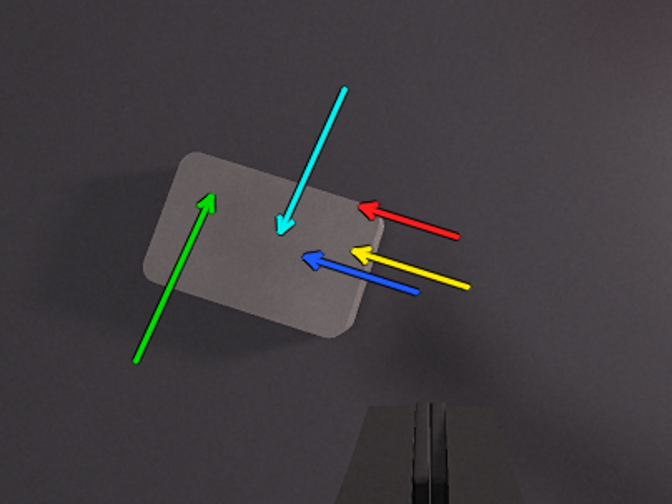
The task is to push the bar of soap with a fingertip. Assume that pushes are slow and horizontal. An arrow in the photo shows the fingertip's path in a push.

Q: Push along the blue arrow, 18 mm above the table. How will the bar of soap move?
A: It slides along with almost no turn.
